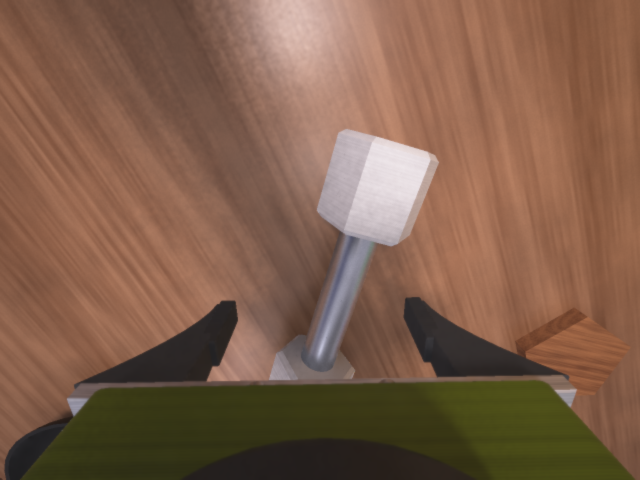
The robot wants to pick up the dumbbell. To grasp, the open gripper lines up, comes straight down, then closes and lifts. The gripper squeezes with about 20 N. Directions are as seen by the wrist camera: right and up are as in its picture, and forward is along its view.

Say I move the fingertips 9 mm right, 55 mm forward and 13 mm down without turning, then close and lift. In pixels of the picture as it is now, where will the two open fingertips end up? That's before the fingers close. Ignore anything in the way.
(275, 311) and (393, 309)

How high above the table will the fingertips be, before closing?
36 mm

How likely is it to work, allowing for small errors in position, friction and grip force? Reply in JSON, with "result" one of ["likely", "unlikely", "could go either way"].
{"result": "unlikely"}

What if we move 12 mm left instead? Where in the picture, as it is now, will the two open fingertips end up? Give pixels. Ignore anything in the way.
(209, 310) and (375, 307)

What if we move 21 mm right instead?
(285, 310) and (452, 307)

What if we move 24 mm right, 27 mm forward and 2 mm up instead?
(298, 295) and (435, 292)

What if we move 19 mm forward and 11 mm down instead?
(248, 324) and (393, 322)

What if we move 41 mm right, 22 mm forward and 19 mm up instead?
(330, 262) and (473, 260)

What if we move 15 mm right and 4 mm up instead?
(271, 302) and (438, 299)

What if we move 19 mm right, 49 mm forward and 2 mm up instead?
(291, 287) and (412, 285)

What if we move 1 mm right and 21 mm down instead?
(239, 358) and (406, 355)
